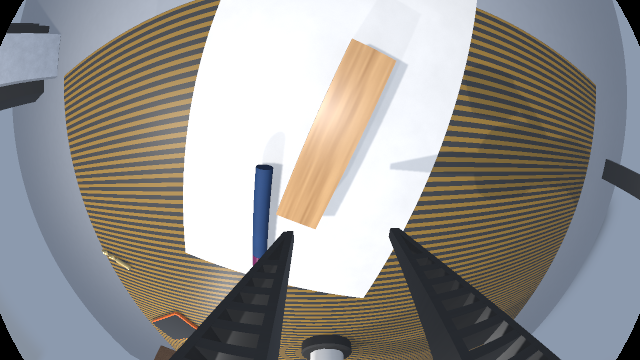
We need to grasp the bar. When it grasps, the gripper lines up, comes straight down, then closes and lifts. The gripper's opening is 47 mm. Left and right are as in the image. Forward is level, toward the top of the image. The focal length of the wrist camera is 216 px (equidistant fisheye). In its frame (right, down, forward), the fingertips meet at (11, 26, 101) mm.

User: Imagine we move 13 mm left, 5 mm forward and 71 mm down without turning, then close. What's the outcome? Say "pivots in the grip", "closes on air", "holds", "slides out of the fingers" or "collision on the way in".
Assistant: closes on air

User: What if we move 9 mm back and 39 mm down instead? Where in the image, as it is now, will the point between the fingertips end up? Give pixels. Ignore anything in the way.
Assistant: (335, 212)

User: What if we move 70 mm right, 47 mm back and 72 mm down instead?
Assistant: (407, 229)

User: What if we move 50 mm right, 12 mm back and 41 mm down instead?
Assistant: (405, 213)

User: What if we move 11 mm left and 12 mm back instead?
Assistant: (320, 253)

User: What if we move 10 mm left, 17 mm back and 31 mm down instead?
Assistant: (321, 229)

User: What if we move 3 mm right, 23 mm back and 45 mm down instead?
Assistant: (339, 225)

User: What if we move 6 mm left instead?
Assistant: (329, 235)

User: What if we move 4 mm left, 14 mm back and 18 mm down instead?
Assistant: (332, 237)
